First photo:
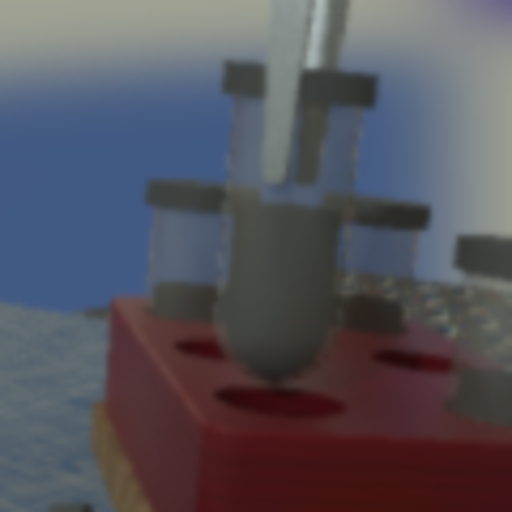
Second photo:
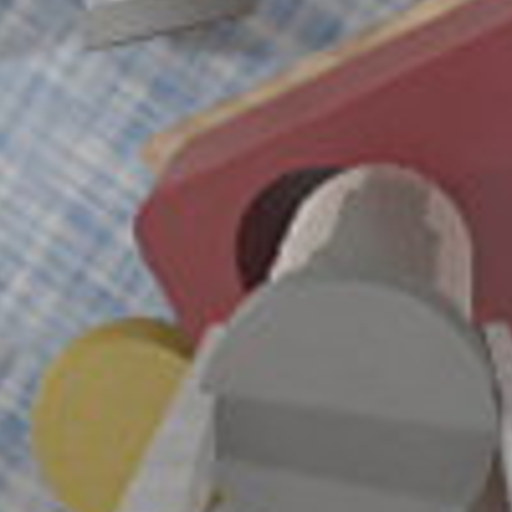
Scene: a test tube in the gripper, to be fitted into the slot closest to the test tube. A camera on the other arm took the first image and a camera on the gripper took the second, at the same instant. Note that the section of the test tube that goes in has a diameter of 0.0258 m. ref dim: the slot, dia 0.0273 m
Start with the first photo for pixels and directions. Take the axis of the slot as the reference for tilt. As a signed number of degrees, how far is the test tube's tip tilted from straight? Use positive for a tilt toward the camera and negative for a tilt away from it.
-2°
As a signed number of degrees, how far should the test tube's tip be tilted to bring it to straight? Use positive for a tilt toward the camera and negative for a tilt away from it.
+2°
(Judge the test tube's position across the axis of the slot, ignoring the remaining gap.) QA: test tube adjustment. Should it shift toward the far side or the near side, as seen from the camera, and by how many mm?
Near side, 9.8 mm
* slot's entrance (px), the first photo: (280, 400)
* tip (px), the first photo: (271, 379)
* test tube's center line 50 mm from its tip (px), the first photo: (294, 142)
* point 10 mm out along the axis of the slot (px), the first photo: (285, 352)
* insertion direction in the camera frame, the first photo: [-0.10, 0.95, 0.31]
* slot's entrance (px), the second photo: (324, 253)
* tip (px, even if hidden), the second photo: (384, 230)
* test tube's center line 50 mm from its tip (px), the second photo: (357, 364)
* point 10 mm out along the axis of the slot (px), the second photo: (319, 275)
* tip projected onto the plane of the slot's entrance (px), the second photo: (384, 226)
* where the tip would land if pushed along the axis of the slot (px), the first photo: (270, 389)
